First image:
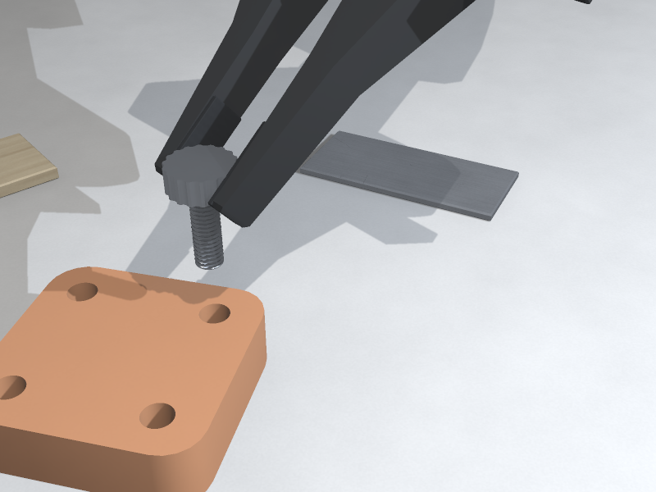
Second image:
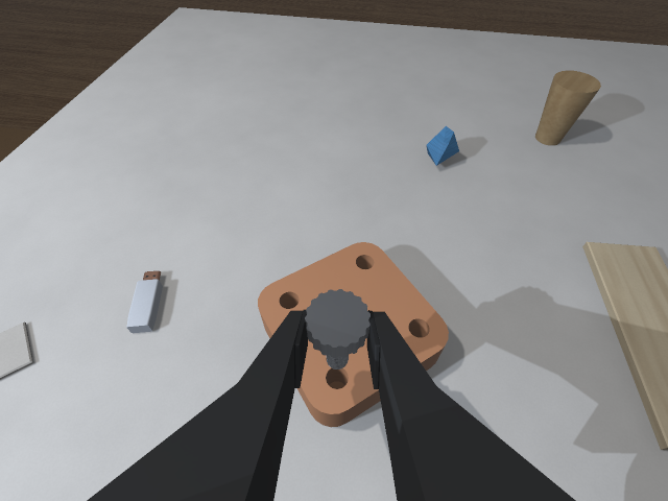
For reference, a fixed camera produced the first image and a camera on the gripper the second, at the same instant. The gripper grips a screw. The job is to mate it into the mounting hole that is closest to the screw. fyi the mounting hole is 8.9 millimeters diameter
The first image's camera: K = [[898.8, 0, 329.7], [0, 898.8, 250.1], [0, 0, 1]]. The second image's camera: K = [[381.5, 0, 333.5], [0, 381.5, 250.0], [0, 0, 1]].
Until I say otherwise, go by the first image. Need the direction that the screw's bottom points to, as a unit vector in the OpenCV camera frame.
[0.00, 0.81, 0.58]
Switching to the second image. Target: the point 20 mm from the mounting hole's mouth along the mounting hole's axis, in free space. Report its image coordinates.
(337, 357)
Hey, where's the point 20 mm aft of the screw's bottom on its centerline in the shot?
(337, 333)
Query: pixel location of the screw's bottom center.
(337, 359)
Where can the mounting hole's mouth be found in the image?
(337, 377)
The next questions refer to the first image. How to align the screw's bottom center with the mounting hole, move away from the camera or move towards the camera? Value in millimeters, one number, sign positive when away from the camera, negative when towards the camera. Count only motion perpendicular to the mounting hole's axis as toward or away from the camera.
0
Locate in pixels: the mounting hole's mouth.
(214, 313)
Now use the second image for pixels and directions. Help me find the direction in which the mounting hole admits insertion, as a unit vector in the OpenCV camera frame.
[0.00, 0.62, 0.78]
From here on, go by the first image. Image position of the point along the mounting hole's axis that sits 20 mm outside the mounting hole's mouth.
(209, 256)
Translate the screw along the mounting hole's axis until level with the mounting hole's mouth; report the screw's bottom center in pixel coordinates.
(214, 313)
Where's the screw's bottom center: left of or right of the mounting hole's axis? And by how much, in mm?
0 mm
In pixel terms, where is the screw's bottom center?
(209, 261)
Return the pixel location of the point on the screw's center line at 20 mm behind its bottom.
(203, 199)
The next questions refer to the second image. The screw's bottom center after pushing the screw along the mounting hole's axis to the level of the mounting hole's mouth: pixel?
(337, 377)
